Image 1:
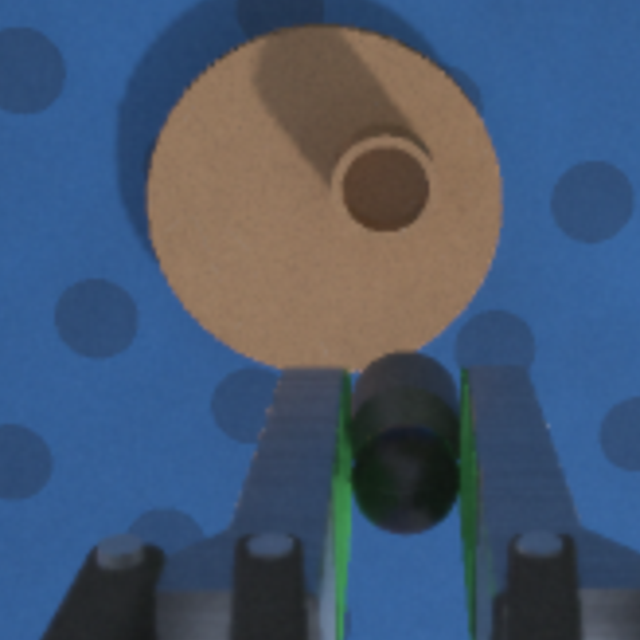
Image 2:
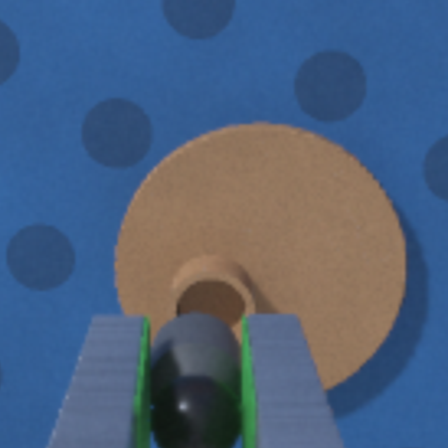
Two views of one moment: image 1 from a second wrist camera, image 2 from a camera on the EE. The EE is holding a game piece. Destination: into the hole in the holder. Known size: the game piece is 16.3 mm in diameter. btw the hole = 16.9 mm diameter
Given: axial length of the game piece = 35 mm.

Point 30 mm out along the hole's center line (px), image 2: x=207, y=360
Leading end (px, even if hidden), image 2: x=195, y=354
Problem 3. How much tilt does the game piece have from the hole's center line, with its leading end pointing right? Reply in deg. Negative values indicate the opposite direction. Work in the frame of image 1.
+2
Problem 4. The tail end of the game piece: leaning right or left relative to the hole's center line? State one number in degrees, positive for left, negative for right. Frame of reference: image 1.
+2
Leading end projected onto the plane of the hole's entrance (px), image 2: x=206, y=245
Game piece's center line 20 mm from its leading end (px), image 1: x=405, y=454
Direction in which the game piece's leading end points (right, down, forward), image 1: [-0.01, -0.27, 0.96]
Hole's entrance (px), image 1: x=385, y=189
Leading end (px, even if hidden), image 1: x=405, y=401
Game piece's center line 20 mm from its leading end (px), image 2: x=195, y=399
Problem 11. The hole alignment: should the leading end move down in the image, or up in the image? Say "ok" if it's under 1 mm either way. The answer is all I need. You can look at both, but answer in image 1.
Up
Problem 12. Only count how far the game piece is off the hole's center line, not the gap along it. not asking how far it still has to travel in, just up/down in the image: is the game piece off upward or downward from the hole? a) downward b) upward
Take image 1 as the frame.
a
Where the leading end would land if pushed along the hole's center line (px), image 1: x=392, y=272
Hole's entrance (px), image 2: x=211, y=312
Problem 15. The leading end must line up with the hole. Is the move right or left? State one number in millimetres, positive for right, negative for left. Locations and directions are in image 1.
-1.2
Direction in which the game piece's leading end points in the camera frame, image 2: [-0.01, -0.27, 0.96]
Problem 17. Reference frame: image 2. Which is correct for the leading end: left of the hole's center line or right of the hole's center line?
Left
